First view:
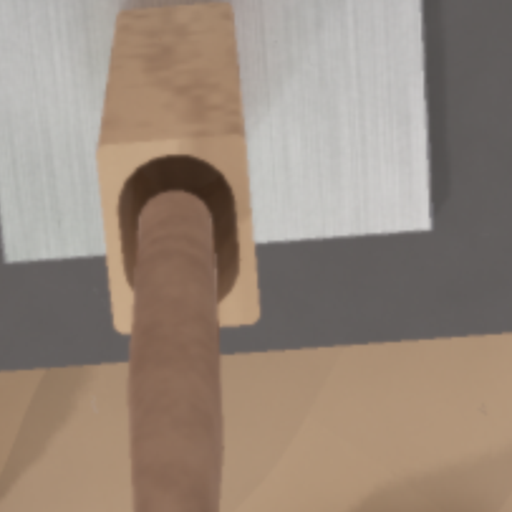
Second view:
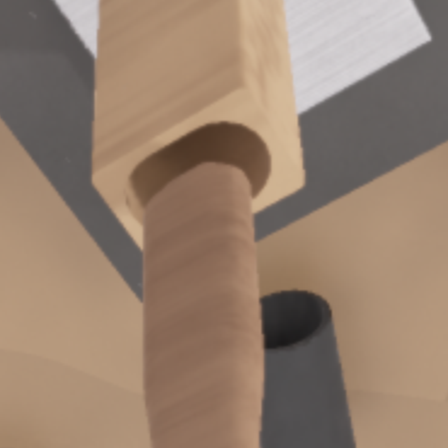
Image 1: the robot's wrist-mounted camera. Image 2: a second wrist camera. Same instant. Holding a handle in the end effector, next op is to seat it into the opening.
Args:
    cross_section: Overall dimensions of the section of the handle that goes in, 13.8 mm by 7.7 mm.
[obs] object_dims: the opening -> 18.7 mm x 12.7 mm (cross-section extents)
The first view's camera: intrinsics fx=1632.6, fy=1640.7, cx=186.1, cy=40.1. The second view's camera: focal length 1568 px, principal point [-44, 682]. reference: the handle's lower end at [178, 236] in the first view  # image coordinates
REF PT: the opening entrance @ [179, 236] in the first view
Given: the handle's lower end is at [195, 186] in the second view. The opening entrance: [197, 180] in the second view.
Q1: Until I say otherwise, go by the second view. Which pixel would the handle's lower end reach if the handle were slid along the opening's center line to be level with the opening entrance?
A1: [195, 182]
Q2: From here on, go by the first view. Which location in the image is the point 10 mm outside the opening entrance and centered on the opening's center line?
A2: [178, 277]
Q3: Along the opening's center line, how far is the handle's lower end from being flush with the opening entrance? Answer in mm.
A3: 1 mm
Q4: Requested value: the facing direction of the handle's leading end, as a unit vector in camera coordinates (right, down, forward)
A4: [0.00, -0.30, 0.95]
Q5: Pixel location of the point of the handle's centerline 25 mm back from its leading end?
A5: [176, 349]
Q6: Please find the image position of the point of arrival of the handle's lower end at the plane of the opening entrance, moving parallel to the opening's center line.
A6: [178, 233]
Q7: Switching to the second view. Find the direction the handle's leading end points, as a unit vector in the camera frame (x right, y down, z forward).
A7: [0.08, -0.77, 0.64]
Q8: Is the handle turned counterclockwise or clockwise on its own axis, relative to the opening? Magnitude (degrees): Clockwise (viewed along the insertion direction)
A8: 0.0°
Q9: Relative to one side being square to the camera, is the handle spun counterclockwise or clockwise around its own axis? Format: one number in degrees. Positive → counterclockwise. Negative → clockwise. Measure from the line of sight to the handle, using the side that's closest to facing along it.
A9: 28.0
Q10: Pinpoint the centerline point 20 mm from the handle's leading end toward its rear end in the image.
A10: [199, 283]
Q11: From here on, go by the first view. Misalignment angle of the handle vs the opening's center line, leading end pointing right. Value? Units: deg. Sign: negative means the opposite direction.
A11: 0.0
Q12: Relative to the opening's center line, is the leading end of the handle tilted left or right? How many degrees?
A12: 0.0°
